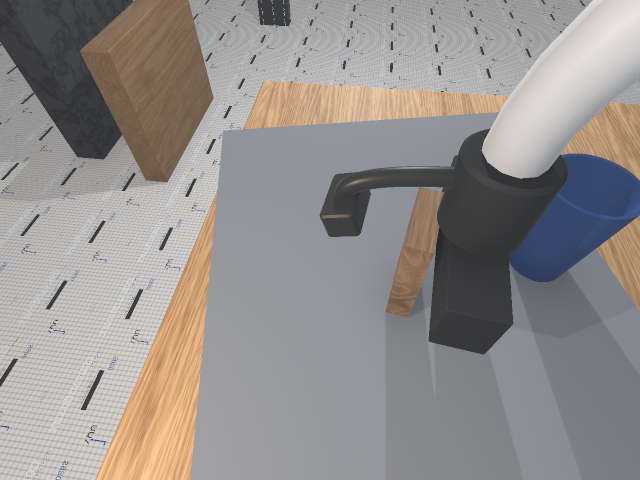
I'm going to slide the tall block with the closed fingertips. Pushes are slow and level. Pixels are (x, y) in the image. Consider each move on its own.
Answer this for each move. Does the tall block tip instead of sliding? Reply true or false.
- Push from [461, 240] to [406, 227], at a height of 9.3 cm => true
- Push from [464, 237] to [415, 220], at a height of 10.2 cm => true
